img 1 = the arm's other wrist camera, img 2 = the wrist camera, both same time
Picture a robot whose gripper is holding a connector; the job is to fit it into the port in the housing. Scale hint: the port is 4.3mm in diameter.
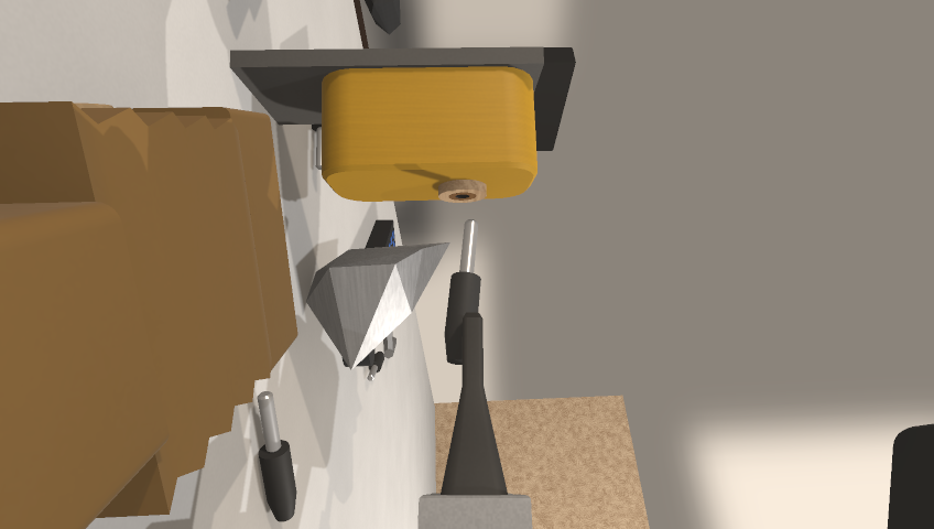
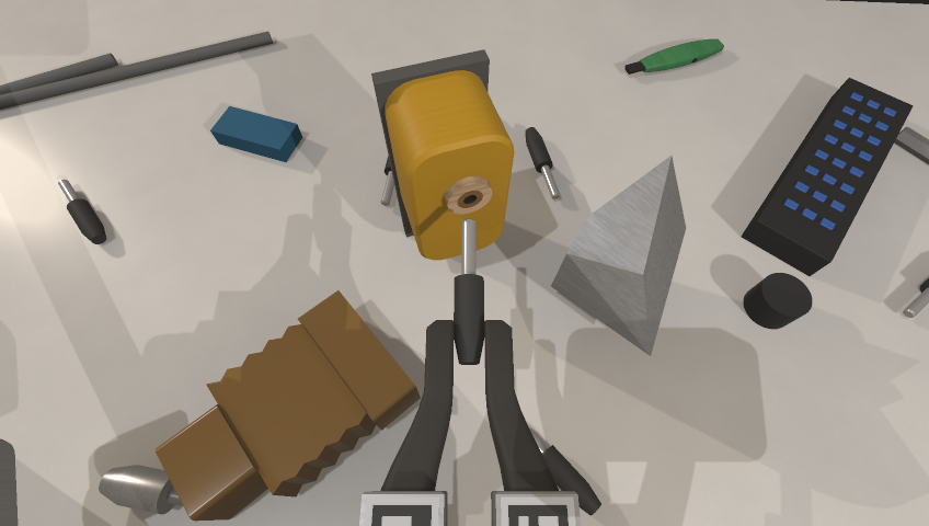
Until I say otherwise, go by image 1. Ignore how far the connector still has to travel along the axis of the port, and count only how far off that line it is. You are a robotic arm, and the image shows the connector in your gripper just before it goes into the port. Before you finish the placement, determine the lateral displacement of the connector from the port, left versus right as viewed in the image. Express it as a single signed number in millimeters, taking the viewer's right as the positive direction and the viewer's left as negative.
+2.4 mm
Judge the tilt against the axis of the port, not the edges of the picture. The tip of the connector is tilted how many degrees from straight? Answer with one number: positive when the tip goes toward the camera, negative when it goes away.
-18°
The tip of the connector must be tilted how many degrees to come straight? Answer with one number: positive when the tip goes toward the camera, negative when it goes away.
+18°
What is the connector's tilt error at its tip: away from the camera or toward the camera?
The tip is off by 18° away from the camera.
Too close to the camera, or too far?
Too close.
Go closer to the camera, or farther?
Farther.
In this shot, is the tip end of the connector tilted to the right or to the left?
It's tilted to the right.
